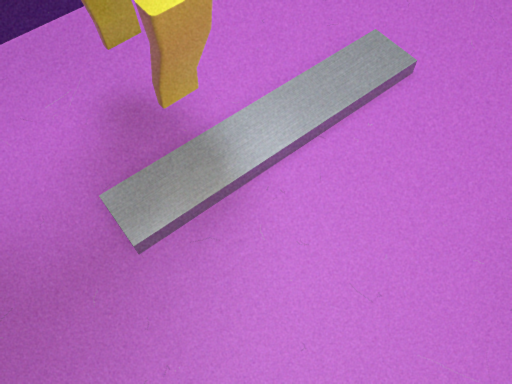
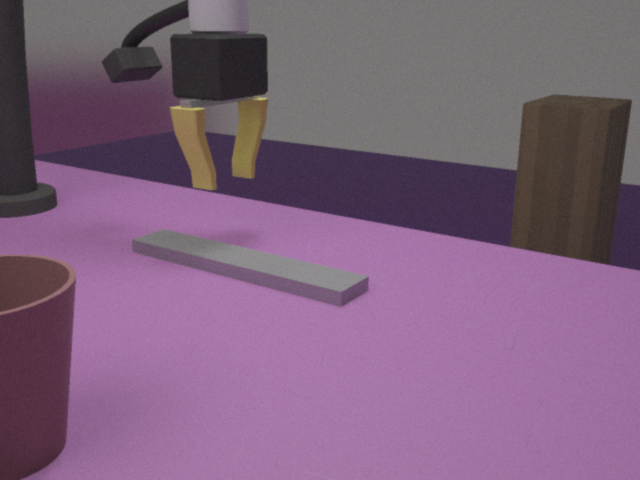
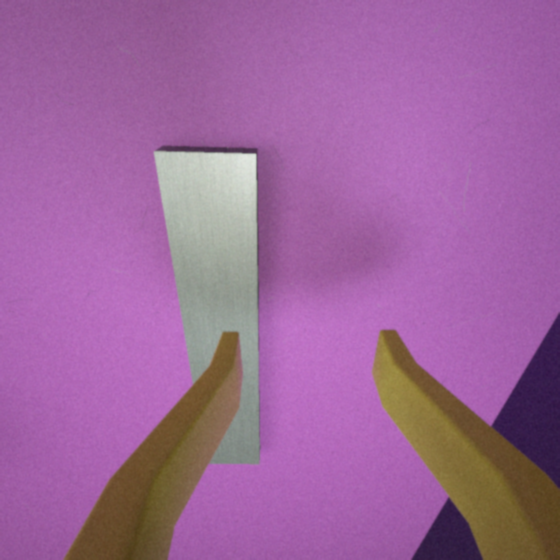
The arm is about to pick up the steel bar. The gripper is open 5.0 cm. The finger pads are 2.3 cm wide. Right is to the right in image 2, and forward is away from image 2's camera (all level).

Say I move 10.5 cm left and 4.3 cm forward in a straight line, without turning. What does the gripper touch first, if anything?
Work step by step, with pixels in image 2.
Path of the gripper's tip: (224, 182) to (123, 171)
Height above the table: 6.3 cm to 6.3 cm
Nothing is in the way.
Answer: Nothing
